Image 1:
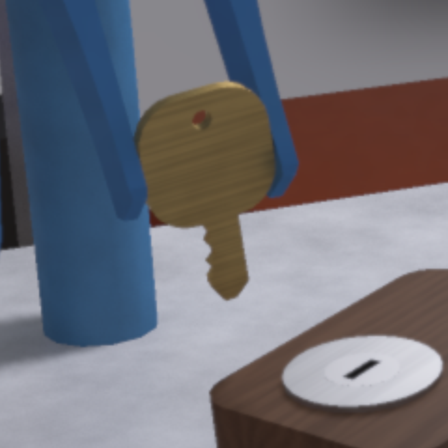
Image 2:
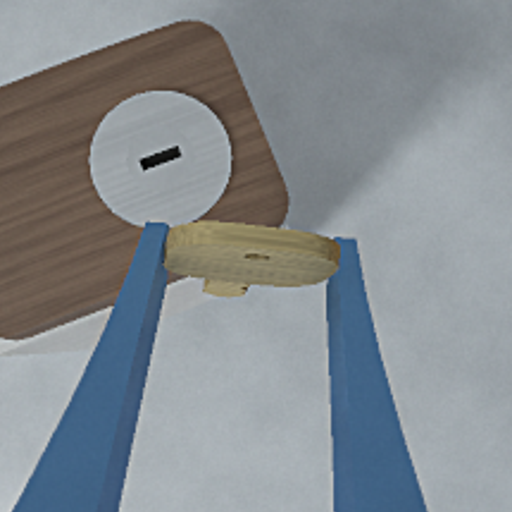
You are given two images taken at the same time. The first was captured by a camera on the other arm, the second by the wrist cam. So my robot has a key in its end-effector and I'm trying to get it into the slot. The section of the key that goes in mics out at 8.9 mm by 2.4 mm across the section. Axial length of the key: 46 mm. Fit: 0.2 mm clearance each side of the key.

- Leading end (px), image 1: (229, 296)
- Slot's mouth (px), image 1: (362, 369)
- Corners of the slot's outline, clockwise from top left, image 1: (341, 377), (370, 359), (381, 361), (352, 380)
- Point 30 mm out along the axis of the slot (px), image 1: (347, 226)
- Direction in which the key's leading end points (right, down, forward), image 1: [0.15, 0.88, 0.44]
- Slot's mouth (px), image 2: (160, 158)
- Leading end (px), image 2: (223, 291)
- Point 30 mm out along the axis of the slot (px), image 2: (157, 117)
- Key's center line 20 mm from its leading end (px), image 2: (238, 271)
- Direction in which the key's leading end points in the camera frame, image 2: [-0.12, 0.19, 0.97]
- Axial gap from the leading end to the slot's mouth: 10 mm
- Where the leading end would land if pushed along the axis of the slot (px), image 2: (220, 295)
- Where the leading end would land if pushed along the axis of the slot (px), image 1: (235, 339)
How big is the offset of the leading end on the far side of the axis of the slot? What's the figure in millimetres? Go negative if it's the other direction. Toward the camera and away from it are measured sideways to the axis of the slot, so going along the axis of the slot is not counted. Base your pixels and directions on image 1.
+21
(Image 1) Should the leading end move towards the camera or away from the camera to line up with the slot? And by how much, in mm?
21 mm towards
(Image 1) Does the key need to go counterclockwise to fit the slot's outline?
Yes
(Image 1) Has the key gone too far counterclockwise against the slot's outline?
No
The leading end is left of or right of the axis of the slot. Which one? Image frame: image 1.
Left
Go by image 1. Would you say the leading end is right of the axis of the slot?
No
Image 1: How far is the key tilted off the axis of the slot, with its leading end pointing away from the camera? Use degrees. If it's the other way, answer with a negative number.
+6
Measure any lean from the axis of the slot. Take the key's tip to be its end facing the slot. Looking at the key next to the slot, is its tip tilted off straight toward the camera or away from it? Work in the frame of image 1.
Its tip is tilted off away from the camera.
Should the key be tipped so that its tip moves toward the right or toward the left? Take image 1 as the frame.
Its tip should move toward the left.
